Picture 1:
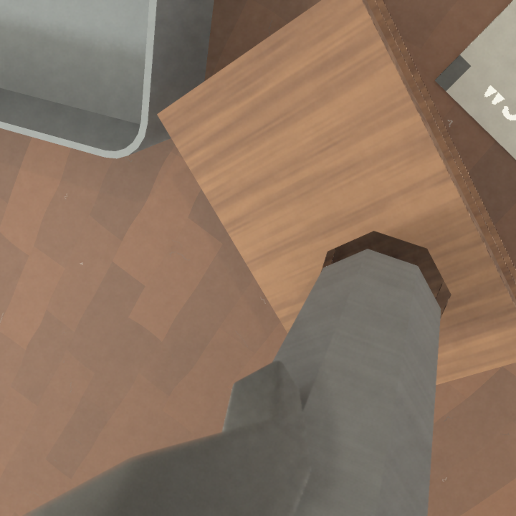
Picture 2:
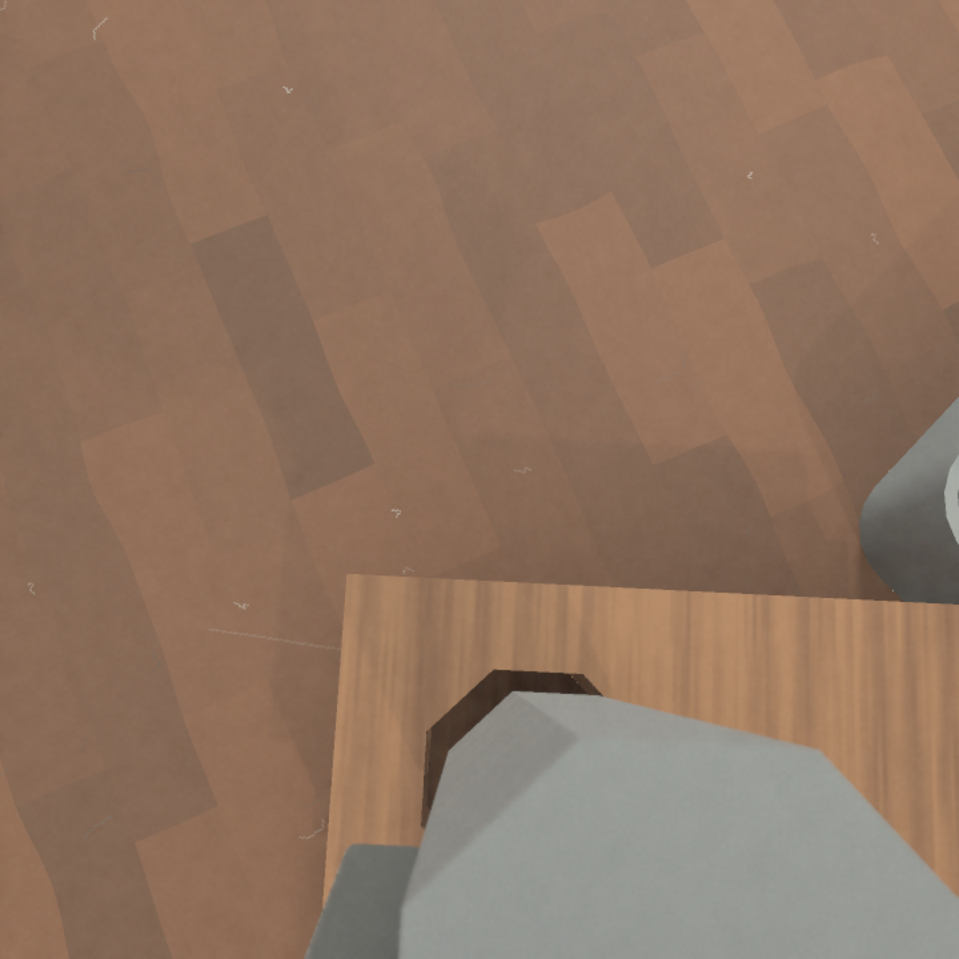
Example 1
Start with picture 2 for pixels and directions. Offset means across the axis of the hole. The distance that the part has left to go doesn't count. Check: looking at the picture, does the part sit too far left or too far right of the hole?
Too far right

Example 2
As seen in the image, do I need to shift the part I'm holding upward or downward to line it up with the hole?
upward
